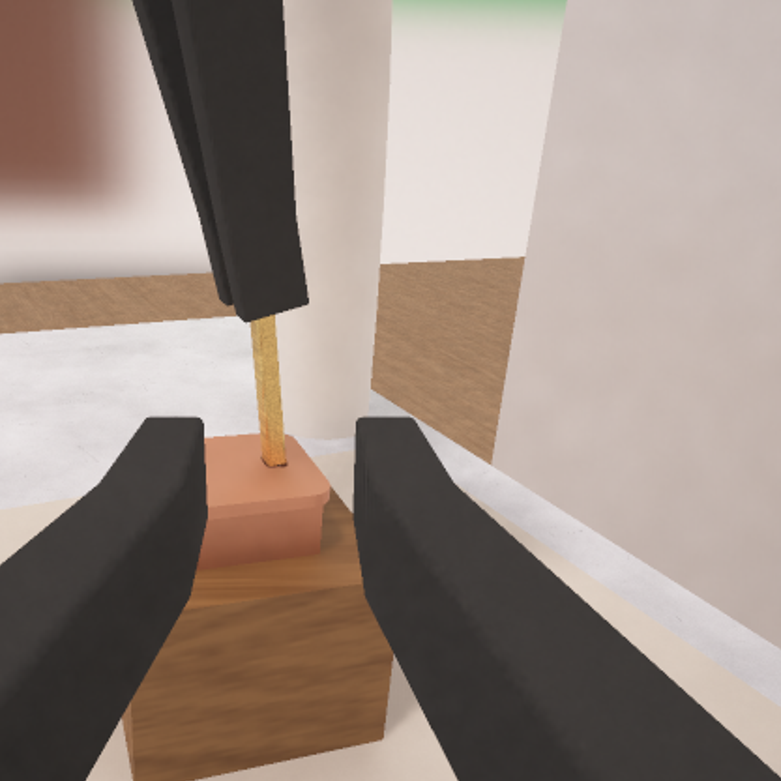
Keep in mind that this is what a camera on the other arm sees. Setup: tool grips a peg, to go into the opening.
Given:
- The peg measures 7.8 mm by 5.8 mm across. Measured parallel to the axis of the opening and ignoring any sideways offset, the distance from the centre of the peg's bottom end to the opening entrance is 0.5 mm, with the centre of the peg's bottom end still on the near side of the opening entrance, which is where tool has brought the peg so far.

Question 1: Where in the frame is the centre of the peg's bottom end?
(274, 460)
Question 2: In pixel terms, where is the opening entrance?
(274, 461)
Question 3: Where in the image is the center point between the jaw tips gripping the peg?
(262, 300)
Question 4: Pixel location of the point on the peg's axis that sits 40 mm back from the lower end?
(263, 336)
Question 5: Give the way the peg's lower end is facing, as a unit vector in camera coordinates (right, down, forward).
[0.06, 0.90, 0.43]
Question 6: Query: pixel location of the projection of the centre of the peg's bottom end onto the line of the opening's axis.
(274, 459)
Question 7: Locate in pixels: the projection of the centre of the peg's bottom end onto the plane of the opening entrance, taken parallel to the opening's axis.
(274, 461)
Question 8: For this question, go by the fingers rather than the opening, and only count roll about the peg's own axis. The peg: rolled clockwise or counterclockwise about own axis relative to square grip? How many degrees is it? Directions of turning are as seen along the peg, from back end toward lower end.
Hard to tell from this view: somewhere between 27° clockwise and 8° counterclockwise. I'd look again from closer, or from another side.
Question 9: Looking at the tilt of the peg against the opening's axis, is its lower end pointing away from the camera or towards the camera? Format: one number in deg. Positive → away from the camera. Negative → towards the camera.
+2
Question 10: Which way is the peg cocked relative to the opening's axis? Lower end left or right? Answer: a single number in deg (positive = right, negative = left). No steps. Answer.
+6
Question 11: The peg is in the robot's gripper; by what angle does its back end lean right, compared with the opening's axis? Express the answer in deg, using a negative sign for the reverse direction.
-6
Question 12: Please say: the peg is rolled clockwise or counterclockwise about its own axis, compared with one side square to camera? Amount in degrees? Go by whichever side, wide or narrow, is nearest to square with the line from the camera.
Unclear from this view: probably between 3° clockwise and 31° counterclockwise. A closer look or another angle would help.
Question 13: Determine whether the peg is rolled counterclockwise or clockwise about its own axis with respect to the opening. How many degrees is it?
Hard to tell from this view: probably between 29° clockwise and 6° counterclockwise. I'd look again from closer, or from another side.
